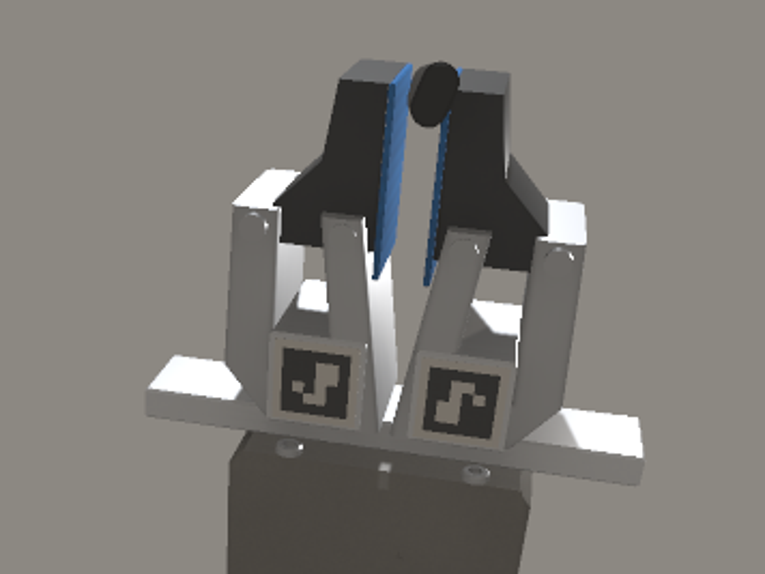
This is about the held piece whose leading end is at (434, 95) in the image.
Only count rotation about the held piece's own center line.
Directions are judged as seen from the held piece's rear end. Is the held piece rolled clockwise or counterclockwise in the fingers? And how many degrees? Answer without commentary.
counterclockwise, 18.1 degrees
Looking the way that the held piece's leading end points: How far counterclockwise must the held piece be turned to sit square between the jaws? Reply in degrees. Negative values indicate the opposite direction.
-18.1
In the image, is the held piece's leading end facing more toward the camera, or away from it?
toward
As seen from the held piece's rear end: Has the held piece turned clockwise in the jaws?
no
